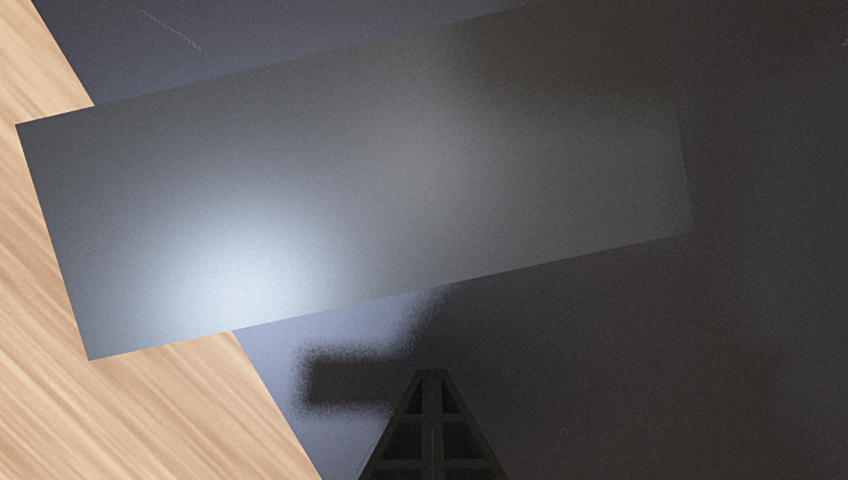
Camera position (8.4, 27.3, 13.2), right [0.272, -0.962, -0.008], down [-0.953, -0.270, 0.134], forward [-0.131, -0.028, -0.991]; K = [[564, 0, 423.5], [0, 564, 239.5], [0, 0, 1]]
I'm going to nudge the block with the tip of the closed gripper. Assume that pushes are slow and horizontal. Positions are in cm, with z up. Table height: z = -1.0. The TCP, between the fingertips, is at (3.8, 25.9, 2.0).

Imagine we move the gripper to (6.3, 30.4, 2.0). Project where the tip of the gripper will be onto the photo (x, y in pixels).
(246, 224)

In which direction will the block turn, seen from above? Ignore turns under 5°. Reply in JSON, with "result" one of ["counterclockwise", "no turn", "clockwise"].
{"result": "clockwise"}
